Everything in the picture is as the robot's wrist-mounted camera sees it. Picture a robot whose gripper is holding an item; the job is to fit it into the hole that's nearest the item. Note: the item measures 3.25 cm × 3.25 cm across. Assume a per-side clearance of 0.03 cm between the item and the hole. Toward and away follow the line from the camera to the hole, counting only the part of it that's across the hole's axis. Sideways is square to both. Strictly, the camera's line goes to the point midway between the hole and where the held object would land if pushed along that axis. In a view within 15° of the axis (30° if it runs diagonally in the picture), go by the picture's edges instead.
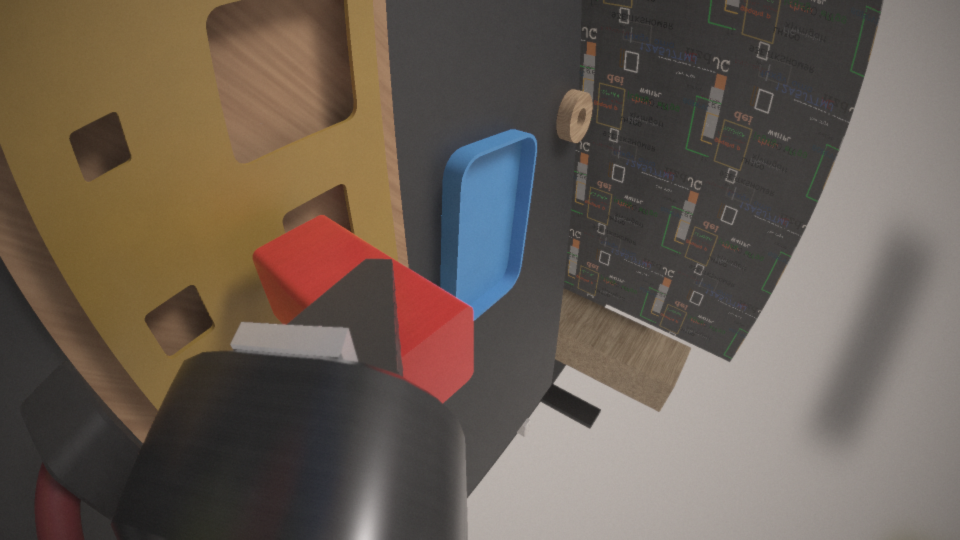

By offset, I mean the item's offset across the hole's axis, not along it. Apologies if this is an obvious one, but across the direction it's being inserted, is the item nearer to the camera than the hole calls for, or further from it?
nearer
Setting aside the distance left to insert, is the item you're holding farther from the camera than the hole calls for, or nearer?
Nearer
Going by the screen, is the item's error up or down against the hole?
The error is down on the screen.
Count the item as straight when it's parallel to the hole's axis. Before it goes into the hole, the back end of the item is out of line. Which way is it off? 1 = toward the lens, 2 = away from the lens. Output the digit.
1
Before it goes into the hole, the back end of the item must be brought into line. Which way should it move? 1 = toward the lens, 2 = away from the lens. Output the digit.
2
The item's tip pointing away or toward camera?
away
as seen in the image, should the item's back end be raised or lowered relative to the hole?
it should be raised.
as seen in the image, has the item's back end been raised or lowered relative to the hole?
it's been lowered.
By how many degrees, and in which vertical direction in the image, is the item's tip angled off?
3.3° up
